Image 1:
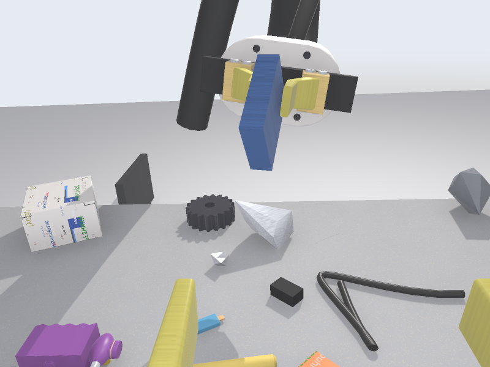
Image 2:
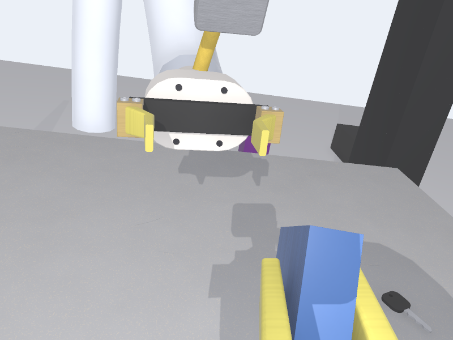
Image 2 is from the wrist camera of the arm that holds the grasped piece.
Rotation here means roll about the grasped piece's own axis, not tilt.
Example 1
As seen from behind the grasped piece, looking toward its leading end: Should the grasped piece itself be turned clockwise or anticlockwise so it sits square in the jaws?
Anticlockwise
